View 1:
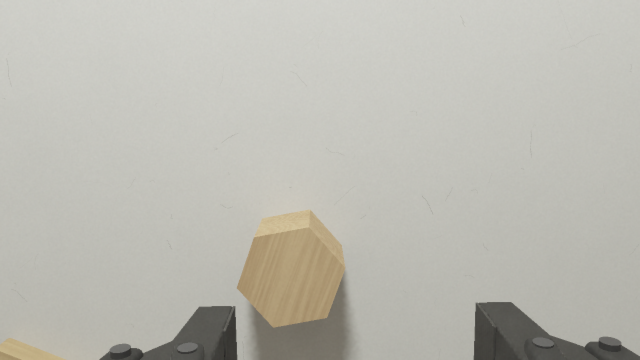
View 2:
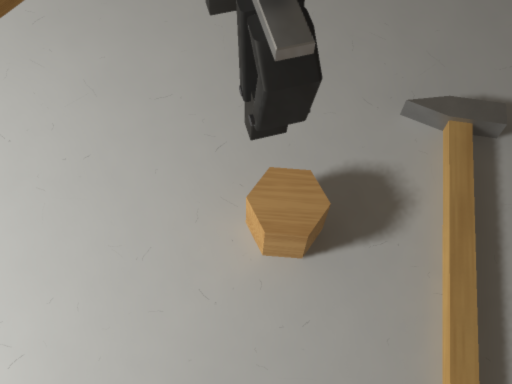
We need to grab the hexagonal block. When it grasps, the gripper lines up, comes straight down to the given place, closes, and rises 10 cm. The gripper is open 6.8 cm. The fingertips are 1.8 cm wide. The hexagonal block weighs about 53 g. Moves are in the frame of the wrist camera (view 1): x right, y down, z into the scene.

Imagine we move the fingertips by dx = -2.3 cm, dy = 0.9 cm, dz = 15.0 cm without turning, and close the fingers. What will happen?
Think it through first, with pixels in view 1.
Open fingertips: (236, 274) and (356, 272)
Their height above the table: 1.4 cm
Way in: clear.
The fingers overlap it by 2.9 cm from their tips.
Width at the pads: 5.3 cm
Once gripped, the pads press on it about 10° from head-on.
Weight: about 53 g
Center of mass: (292, 265), 0.7 cm horizontally from the middle of where it's gripped
The pads can hold that.
Answer: It's held firmly, and lifts cleanly.
